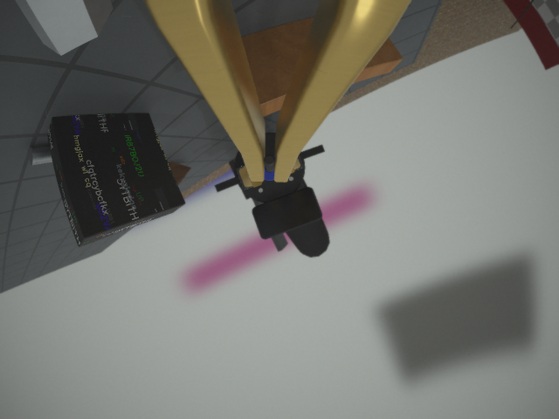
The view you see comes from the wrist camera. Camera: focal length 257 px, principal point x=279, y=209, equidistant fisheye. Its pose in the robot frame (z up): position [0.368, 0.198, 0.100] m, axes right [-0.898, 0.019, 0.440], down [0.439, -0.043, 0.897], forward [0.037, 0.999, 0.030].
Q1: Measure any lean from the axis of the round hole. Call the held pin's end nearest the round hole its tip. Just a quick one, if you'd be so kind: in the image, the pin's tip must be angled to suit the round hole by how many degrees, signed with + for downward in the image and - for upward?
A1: -5°
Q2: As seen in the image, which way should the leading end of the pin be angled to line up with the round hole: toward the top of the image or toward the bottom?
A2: top
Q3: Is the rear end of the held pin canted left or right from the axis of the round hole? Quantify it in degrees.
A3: 0°
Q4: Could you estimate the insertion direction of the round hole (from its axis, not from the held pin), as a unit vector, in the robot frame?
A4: [0.00, 0.99, -0.13]
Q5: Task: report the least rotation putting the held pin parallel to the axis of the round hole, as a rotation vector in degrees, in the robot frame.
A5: [-4, 0, 2]
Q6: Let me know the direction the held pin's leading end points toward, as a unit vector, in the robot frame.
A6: [0.03, 1.00, -0.06]
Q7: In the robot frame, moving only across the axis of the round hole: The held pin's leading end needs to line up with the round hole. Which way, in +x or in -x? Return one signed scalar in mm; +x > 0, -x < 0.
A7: 0.1
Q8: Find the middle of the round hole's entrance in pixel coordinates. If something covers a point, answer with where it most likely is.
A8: x=269, y=167
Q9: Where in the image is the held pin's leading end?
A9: x=269, y=168
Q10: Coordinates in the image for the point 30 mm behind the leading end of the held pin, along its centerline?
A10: x=269, y=161
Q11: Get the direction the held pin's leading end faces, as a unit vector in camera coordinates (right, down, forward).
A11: [-0.03, -0.08, 1.00]
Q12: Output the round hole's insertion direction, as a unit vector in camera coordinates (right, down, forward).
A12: [-0.04, -0.16, 0.99]
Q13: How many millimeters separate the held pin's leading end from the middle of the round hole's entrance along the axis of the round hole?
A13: Hard to tell from nearly end-on: about 5 to 21 mm. A look from the side would settle it.
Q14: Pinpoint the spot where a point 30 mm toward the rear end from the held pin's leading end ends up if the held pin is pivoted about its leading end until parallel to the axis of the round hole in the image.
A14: x=270, y=168
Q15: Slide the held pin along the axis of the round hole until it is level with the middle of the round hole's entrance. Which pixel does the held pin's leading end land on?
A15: x=269, y=168
